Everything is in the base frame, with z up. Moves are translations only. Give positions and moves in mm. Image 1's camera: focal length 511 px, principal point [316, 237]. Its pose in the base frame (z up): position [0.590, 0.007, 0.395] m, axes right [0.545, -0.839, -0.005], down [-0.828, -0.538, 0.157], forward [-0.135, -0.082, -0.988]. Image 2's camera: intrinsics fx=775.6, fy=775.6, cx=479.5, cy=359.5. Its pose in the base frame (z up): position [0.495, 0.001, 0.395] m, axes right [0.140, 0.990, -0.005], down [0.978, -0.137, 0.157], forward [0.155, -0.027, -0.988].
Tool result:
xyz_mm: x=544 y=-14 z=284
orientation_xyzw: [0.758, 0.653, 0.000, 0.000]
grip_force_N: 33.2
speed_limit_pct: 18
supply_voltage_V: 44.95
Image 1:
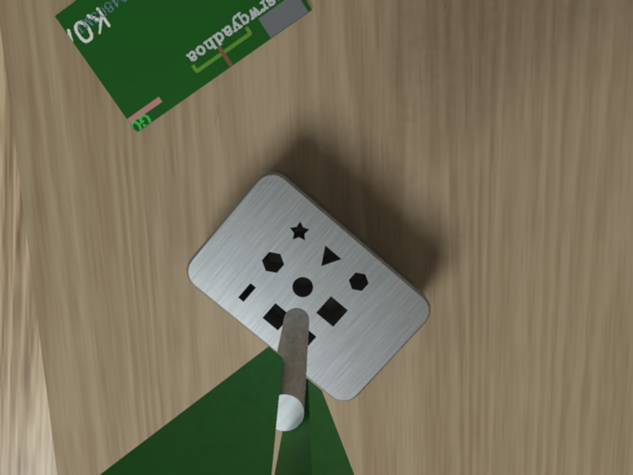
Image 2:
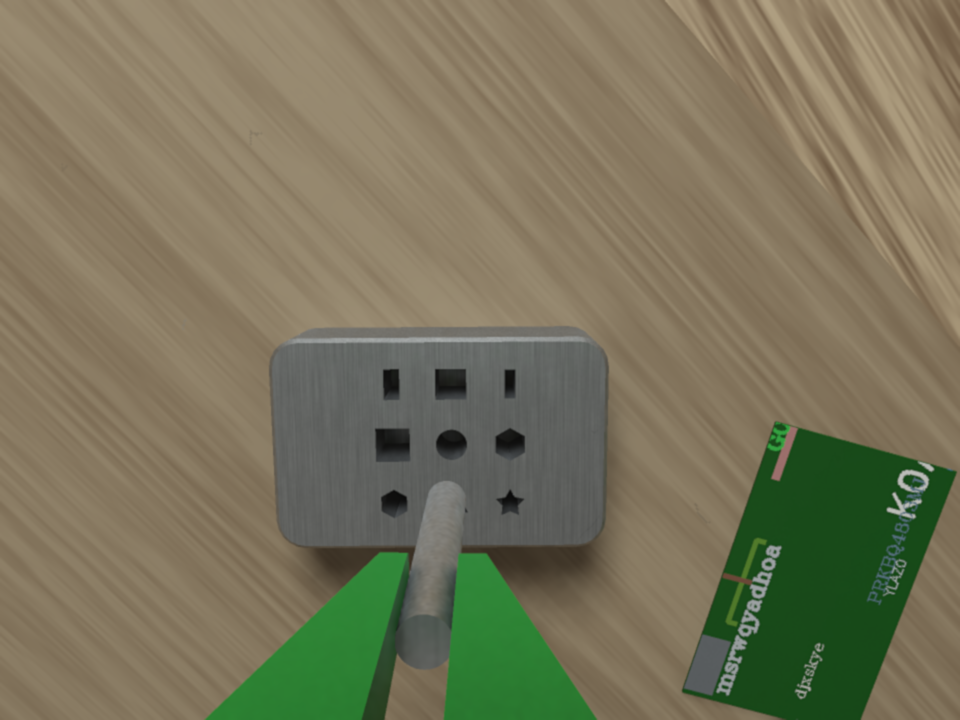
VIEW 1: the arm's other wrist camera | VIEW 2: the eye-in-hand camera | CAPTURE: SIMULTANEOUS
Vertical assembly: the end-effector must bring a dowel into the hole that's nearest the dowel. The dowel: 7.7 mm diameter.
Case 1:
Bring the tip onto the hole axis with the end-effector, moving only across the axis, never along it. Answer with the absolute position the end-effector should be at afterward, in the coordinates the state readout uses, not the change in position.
x=544 y=-15 z=284
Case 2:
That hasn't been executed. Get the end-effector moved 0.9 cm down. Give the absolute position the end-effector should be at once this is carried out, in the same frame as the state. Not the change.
x=544 y=-14 z=275
